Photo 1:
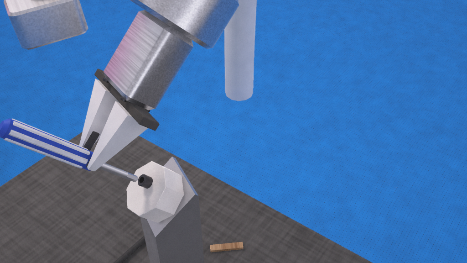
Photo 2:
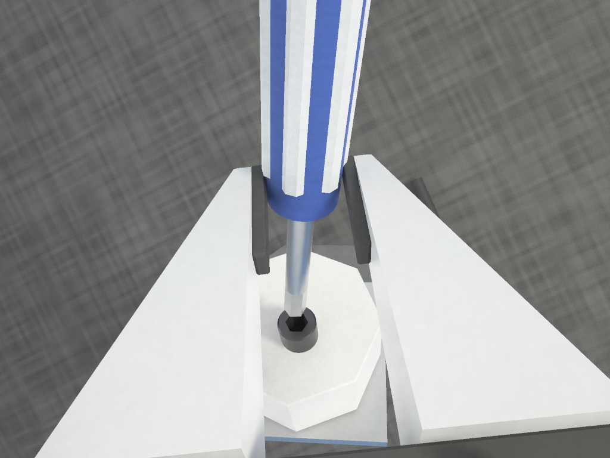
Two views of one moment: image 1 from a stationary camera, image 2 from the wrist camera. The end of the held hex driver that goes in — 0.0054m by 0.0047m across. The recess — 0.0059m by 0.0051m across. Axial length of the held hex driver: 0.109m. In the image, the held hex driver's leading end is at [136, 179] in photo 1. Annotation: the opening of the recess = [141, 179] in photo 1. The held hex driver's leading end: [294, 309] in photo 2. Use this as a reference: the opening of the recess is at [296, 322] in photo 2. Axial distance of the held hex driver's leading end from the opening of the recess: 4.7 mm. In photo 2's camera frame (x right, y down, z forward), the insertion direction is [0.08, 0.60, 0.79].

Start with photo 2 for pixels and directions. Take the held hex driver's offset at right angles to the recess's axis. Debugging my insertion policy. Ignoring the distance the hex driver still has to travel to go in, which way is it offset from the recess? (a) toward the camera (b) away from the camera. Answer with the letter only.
b
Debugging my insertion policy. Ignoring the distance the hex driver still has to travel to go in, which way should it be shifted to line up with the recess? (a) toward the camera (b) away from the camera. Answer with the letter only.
a
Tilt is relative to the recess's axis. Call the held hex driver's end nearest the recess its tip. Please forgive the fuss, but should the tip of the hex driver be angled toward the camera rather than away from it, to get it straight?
No
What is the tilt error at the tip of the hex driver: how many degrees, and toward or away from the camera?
3° toward the camera
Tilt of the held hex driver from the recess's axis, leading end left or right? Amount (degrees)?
left, 8 degrees
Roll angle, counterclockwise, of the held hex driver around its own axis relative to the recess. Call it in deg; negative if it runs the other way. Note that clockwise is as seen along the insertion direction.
9
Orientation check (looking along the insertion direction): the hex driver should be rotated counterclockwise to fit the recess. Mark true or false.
False
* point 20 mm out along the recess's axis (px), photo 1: [122, 172]
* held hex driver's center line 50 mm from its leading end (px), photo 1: [80, 157]
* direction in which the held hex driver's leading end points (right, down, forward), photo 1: [0.69, 0.38, 0.61]
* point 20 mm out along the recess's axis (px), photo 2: [288, 281]
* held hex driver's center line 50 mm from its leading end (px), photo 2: [305, 154]
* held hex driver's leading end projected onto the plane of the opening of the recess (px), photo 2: [296, 317]
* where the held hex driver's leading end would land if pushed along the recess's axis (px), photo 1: [140, 181]
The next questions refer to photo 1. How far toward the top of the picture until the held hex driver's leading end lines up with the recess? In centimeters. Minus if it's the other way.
0.11
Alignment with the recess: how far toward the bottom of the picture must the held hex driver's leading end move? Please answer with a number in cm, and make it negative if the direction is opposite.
-0.11
